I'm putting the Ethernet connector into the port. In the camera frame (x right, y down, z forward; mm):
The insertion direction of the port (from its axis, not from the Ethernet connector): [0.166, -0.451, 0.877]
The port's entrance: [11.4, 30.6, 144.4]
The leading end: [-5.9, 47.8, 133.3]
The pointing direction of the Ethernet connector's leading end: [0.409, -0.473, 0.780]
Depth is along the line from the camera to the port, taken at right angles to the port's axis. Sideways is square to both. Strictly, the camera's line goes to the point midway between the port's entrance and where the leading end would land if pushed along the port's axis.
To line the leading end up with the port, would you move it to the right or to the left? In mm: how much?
right, 12 mm

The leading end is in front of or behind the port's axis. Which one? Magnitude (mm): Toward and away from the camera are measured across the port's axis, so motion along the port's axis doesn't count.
behind, 12 mm

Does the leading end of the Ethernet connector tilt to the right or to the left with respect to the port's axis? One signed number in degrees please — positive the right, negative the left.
14

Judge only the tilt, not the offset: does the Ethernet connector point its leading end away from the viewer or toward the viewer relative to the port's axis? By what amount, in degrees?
toward, 6°
